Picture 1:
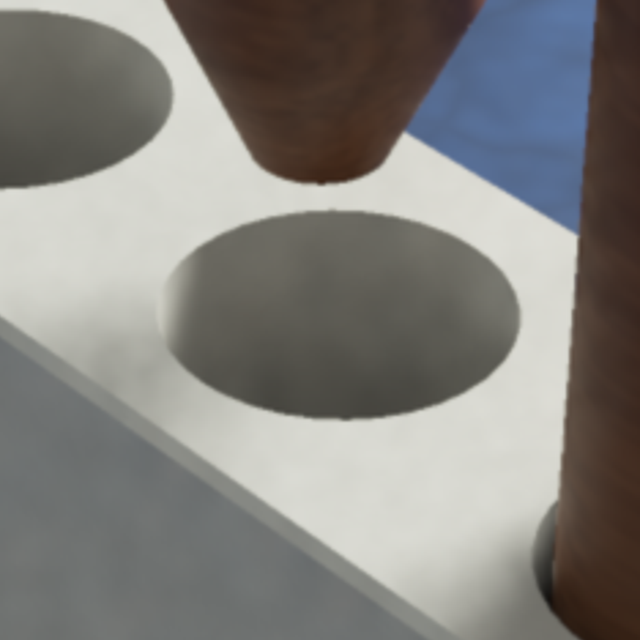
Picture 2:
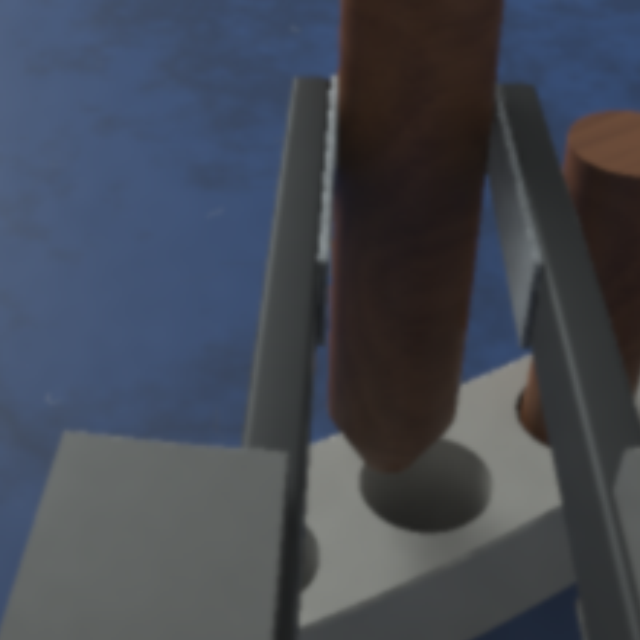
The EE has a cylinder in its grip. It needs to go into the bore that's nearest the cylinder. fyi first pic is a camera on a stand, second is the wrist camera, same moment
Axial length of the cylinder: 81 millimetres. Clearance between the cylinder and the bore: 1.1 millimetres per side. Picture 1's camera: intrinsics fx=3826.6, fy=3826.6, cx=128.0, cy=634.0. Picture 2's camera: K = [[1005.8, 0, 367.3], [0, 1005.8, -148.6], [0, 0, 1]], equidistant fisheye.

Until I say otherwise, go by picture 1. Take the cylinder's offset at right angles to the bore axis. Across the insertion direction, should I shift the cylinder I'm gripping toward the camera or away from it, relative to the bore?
I should shift it toward the camera.

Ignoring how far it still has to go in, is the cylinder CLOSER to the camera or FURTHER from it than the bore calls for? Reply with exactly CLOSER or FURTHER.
FURTHER

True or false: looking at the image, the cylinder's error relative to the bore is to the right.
False

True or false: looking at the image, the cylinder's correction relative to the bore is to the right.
True
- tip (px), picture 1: (319, 145)
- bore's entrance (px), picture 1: (338, 311)
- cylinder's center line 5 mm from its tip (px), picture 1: (320, 69)
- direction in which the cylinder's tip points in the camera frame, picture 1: [0.01, 0.77, 0.64]
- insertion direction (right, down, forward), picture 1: [0.01, 0.77, 0.64]
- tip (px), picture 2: (387, 453)
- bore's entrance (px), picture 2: (426, 482)
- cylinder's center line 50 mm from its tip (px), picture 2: (409, 185)
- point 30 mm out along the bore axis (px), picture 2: (442, 346)
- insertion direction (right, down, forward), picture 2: [-0.04, 0.97, 0.25]
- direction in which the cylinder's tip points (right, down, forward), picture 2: [-0.04, 0.97, 0.25]
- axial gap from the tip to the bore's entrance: 7.1 mm
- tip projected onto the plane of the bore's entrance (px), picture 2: (385, 482)
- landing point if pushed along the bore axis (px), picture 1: (316, 249)
